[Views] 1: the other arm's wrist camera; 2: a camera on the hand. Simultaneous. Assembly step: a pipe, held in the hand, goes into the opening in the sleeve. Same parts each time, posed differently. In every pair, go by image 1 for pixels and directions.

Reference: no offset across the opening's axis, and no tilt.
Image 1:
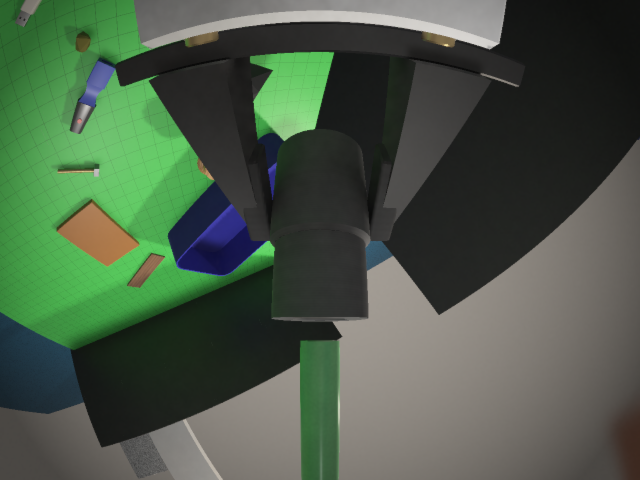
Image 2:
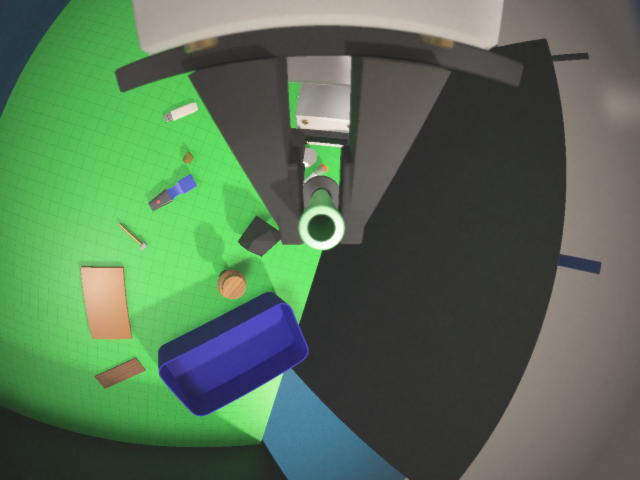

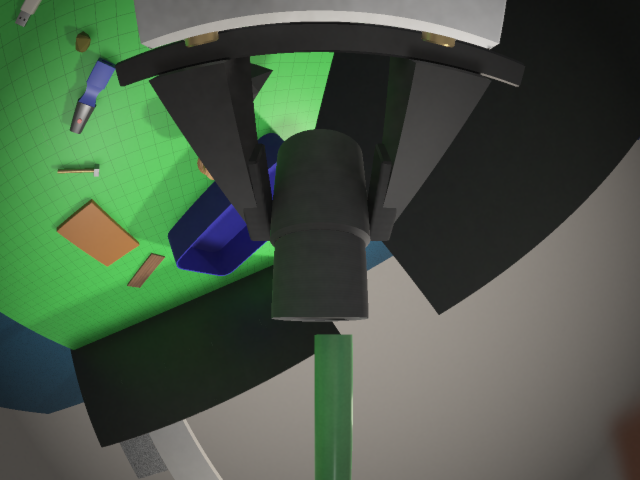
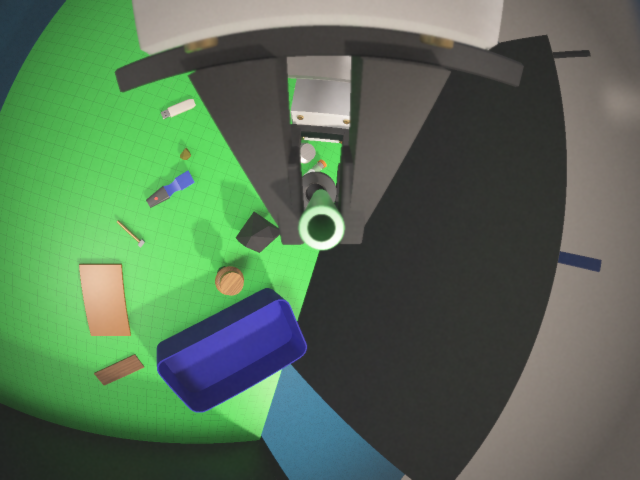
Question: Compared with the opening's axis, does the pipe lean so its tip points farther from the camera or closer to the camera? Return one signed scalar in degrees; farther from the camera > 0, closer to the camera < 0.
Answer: +1
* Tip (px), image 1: (333, 334)
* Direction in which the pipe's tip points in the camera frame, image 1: [0.00, -0.93, 0.36]

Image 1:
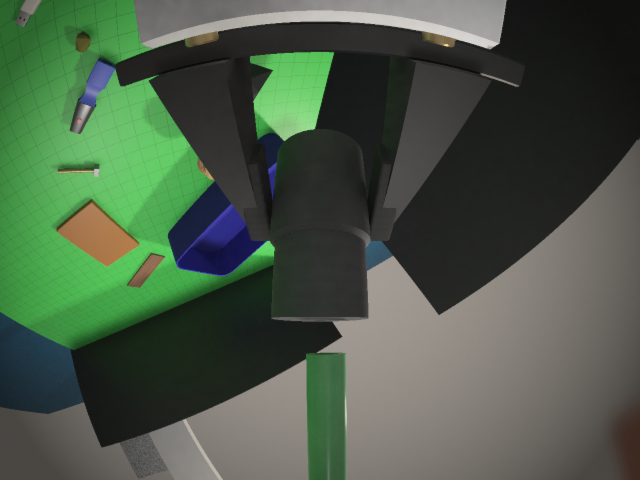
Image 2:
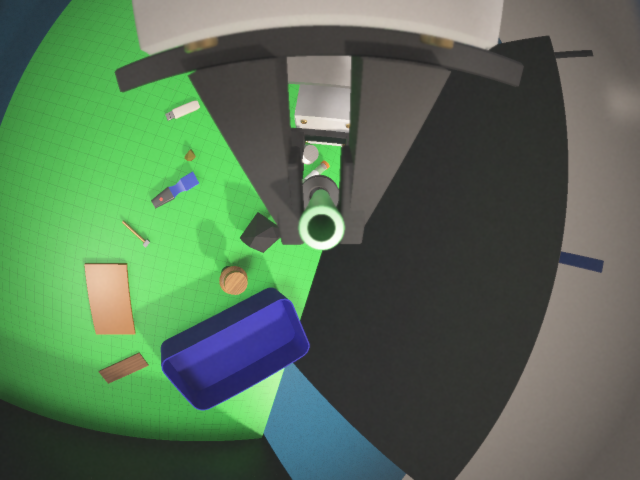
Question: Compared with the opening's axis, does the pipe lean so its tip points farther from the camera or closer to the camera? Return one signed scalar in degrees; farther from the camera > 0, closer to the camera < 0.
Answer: +1
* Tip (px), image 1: (326, 353)
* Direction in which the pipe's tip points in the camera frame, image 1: [-0.01, -0.93, 0.37]

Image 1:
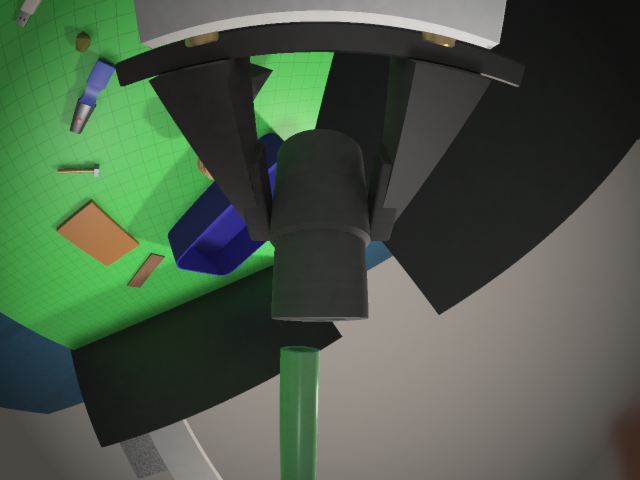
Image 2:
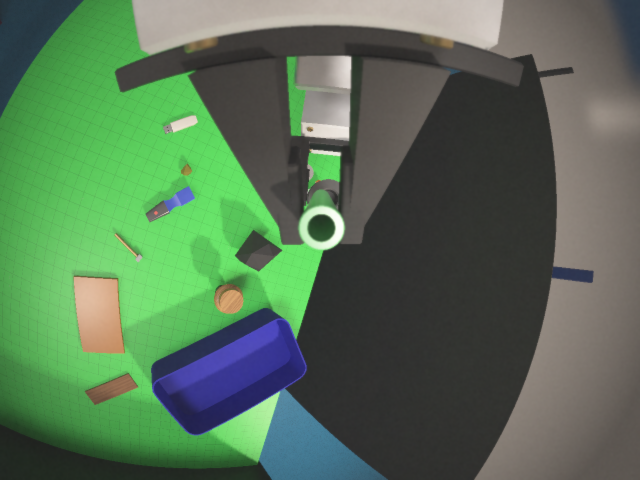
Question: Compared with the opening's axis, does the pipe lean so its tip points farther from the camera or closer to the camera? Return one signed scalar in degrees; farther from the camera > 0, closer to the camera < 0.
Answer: -5
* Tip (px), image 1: (300, 349)
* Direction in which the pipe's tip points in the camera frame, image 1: [0.03, -0.97, 0.26]

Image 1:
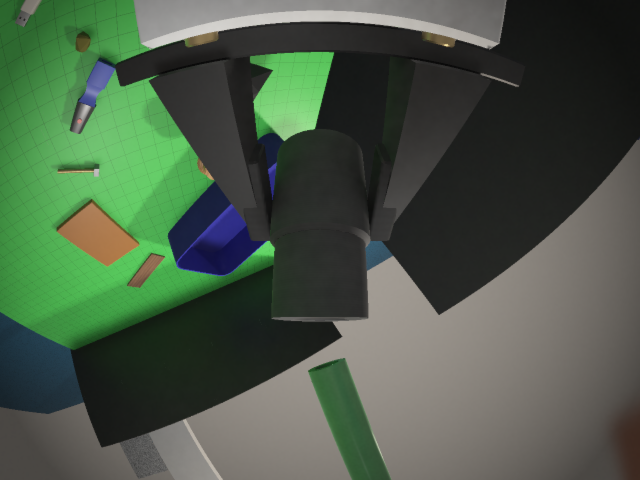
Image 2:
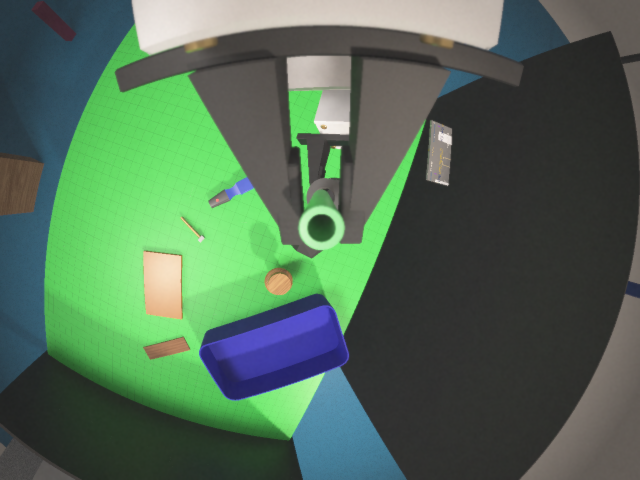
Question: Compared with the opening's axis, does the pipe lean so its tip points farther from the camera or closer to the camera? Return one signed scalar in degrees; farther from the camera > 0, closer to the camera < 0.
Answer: -1
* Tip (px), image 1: (326, 365)
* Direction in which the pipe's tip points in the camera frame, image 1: [-0.33, -0.89, 0.33]
